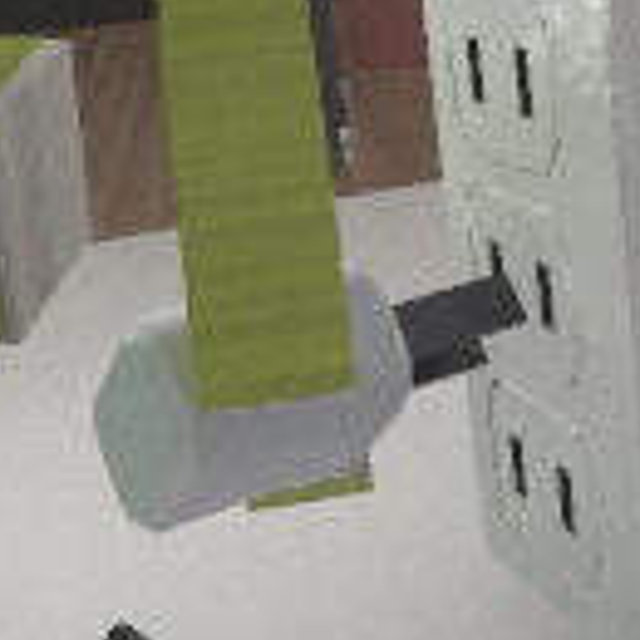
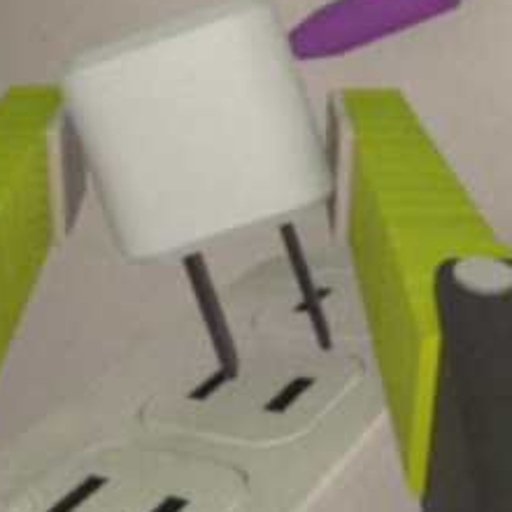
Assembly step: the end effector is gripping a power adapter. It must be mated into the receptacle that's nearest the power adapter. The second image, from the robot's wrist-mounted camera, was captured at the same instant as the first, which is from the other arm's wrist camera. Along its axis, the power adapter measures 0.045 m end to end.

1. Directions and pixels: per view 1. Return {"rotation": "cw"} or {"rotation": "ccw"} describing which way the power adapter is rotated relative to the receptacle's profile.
{"rotation": "ccw"}

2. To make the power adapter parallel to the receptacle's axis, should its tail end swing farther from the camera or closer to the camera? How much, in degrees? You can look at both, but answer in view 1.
6° farther

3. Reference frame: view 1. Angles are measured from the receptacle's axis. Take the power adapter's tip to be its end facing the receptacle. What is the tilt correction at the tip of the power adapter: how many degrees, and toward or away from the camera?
6° toward the camera

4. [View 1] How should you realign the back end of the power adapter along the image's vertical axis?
Tilt it up

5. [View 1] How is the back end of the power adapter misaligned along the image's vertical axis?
Tilted down

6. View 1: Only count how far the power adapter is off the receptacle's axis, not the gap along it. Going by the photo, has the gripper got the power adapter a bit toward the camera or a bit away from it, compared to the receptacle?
A bit away from the camera, 4 mm.

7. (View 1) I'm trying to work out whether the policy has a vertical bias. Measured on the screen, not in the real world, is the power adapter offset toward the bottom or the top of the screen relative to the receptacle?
Bottom

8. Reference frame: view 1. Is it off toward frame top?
No
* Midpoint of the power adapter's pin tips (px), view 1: (496, 318)
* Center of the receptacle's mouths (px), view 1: (520, 284)
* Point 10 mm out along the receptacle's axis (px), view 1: (442, 304)
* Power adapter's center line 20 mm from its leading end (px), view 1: (345, 366)
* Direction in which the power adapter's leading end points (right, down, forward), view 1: [0.81, -0.19, 0.55]
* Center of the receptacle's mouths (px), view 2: (249, 388)
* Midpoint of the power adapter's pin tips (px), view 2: (279, 356)
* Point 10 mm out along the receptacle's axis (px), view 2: (230, 316)
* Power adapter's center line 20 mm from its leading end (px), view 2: (228, 212)
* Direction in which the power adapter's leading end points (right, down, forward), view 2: [0.33, 0.94, 0.09]
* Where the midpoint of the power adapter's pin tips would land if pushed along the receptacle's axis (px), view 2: (284, 373)
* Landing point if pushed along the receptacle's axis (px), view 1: (514, 314)

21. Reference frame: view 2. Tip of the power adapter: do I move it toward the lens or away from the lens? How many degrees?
Away from the lens, 5°

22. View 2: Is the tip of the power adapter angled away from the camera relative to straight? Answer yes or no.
no

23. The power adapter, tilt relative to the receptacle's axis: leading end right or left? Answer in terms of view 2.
Right
